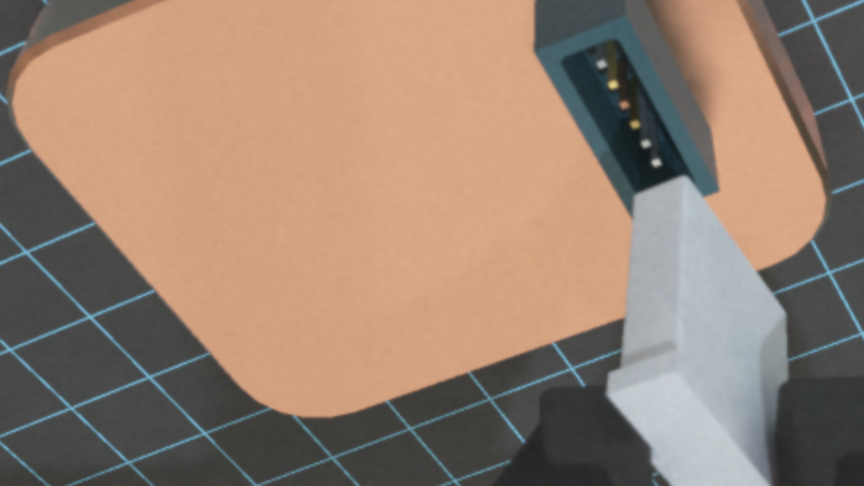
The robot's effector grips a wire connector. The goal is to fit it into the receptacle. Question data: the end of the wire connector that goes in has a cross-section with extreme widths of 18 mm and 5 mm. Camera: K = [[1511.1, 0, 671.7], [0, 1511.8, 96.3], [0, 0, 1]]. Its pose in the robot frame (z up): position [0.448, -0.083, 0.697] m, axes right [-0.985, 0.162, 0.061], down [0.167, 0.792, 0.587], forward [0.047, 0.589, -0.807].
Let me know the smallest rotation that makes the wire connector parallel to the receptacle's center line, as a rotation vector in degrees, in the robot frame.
[1, -6, 0]
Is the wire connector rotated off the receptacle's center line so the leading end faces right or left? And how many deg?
right, 6°
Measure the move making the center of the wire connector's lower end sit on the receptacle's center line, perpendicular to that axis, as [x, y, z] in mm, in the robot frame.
[5.8, -2.3, 0.0]
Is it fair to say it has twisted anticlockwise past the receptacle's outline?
Yes
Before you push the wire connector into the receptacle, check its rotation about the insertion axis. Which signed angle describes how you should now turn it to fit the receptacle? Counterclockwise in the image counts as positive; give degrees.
-6°
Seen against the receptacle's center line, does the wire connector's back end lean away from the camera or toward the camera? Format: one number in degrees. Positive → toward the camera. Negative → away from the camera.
-2
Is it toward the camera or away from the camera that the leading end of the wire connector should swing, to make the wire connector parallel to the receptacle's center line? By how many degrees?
away, 2°
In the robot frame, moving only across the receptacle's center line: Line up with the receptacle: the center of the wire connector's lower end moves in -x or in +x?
+x
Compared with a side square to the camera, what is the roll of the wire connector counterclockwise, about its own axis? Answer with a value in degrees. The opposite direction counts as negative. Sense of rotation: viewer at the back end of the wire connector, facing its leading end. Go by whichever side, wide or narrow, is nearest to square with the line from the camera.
29
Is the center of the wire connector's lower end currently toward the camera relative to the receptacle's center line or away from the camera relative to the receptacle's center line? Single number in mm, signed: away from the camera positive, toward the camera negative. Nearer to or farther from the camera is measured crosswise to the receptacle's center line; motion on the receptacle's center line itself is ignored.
1.7
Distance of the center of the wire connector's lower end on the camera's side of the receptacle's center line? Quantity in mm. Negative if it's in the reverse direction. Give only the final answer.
-1.7
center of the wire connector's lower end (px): [712, 255]
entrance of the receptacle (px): [630, 124]
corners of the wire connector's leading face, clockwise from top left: [632, 193], [686, 171], [787, 312], [735, 331]
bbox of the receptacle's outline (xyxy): [558, 36, 697, 205]
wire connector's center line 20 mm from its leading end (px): [709, 447]
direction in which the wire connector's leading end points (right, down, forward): [0.03, -0.62, 0.79]
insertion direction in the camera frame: [-0.06, -0.59, 0.81]
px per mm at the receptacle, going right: 11.0
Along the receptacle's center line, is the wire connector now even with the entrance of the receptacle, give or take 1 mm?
no
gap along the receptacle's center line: 16.7 mm
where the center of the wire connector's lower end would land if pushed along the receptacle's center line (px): [697, 133]
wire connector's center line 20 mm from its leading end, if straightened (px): [735, 440]
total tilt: 6°
